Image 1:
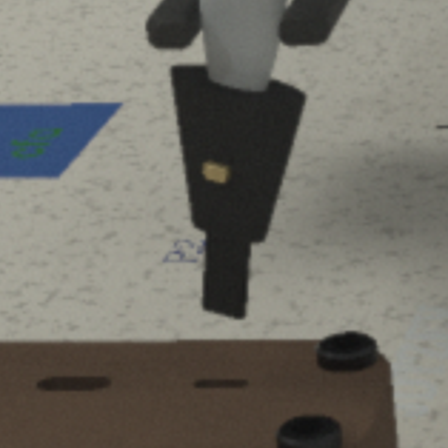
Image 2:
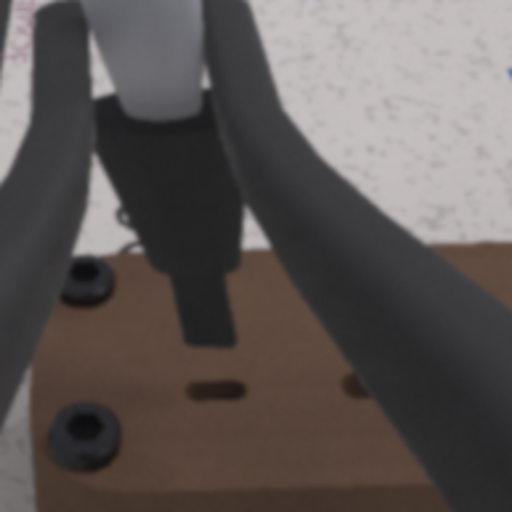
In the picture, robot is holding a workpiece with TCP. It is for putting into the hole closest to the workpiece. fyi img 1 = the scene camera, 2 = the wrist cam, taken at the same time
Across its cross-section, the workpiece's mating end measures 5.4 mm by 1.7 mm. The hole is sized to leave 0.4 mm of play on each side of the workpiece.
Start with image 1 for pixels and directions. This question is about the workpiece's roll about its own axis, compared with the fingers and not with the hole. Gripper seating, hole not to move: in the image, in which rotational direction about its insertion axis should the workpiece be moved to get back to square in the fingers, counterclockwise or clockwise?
Counterclockwise
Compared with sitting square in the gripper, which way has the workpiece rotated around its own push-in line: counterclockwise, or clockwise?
It has rotated clockwise, by 18 degrees.
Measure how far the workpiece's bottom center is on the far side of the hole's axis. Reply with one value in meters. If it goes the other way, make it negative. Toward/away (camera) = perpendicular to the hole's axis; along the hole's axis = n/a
+0.001
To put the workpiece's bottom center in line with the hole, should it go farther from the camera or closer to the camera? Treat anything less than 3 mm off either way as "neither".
neither
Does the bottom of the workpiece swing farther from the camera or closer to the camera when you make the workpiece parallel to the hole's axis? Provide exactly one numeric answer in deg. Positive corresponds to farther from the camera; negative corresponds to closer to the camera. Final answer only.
-3
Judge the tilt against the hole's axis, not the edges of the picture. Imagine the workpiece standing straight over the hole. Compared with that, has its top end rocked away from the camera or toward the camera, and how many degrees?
Toward the camera, 3 degrees.
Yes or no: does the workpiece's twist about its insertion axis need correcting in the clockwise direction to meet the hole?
No
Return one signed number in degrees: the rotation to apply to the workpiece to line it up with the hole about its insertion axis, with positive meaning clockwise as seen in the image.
-16
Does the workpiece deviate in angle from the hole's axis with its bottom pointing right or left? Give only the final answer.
left
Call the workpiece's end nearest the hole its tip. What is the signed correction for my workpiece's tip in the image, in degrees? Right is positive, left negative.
9°
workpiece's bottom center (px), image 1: [223, 312]
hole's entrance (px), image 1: [221, 383]
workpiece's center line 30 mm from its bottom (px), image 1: [239, 49]
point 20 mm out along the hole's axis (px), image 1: [201, 211]
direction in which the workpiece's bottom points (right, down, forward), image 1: [-0.09, 0.91, 0.41]
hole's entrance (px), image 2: [215, 390]
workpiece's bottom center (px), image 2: [210, 341]
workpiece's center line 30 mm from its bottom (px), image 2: [155, 74]
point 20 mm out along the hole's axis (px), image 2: [218, 226]
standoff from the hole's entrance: 0.008 m
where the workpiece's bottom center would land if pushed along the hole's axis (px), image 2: [209, 402]
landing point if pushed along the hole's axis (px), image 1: [231, 377]
